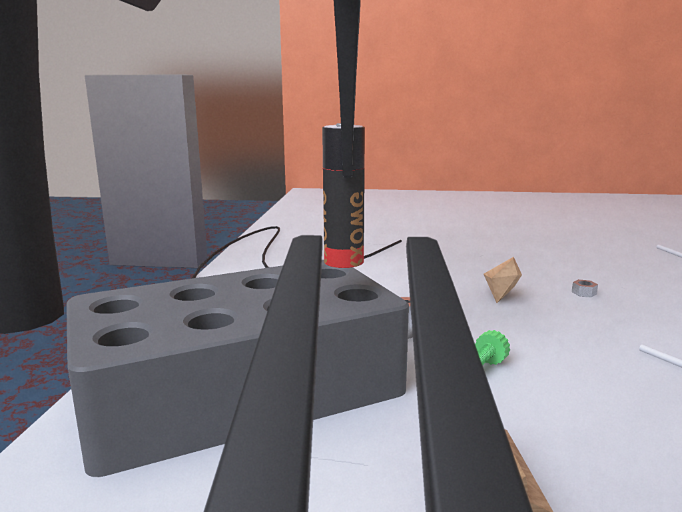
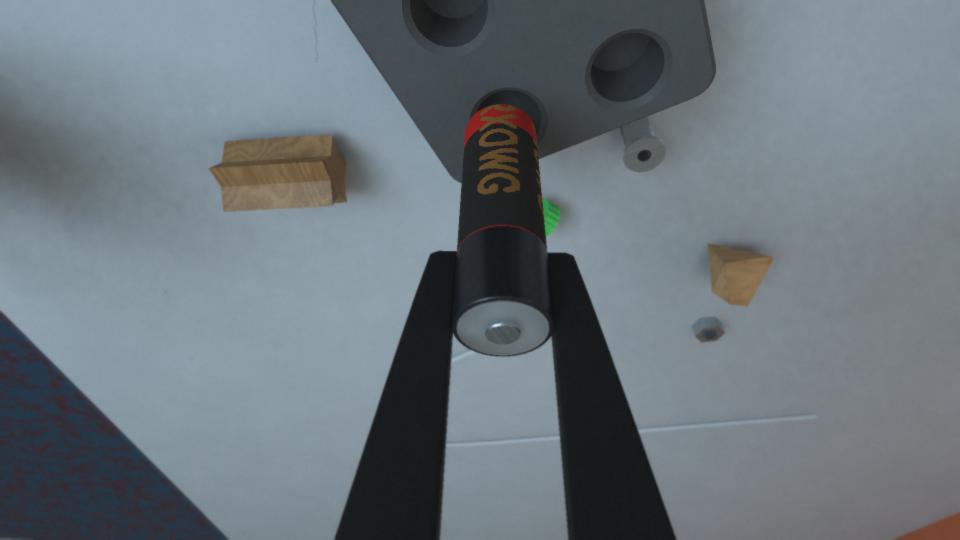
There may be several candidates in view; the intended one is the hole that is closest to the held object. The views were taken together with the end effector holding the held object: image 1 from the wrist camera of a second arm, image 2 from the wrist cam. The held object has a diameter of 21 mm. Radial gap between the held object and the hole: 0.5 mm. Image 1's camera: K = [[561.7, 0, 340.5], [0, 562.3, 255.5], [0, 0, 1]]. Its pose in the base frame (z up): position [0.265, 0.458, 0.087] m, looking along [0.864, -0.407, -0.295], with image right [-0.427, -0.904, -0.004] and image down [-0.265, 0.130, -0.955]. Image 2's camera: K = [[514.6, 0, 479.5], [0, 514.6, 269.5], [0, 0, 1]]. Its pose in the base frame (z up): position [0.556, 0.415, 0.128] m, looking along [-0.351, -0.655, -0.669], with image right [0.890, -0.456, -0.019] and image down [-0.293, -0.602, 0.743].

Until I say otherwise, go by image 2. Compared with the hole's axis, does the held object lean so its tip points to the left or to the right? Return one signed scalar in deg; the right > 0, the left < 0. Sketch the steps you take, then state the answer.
Tip at (500, 135)
50 mm back along its center line: (501, 258)
If it were straight, that would be at (501, 258)
The difference has a component of 0.0 px to the left
At about 4.34 px/mm, that's 0.0 / 4.34 = 0.0 mm
Its rear end leans asin(0.0 / 50) = 0° that way
Final answer: 0
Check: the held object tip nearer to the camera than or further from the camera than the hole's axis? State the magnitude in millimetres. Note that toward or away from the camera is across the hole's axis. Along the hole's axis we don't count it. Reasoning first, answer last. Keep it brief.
Image 2: tip at (500, 135), hole at (508, 124)
Image 1: tip at (343, 262), hole at (357, 292)
Let g be the gap along the axis, d the offset away from image 2's camera, and s the offset to the right in image 2
s ≈ -2.6 mm
In image 2 it looks 3.3 mm out along the axis: 0.53 g + 0.85 d + 0.01 s = 3.3
In image 1 it looks 15.9 mm out along the axis: 0.93 g + 0.02 d + 0.36 s = 15.9
Solving: g = 18.3 mm, d = -7.5 mm
Final answer: Nearer, 7.5 mm
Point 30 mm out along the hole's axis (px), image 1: (358, 239)
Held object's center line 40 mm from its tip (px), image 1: (343, 187)
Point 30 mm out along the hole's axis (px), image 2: (510, 181)
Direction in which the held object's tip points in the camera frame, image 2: [0.02, -0.74, 0.67]
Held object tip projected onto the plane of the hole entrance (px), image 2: (500, 103)
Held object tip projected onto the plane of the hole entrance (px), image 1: (344, 294)
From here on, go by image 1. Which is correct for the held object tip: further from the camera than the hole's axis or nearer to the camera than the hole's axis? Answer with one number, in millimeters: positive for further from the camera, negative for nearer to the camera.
-2.9
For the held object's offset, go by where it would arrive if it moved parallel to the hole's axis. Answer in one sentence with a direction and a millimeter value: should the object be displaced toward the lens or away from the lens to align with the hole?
It should be displaced 2.9 mm away from the lens.
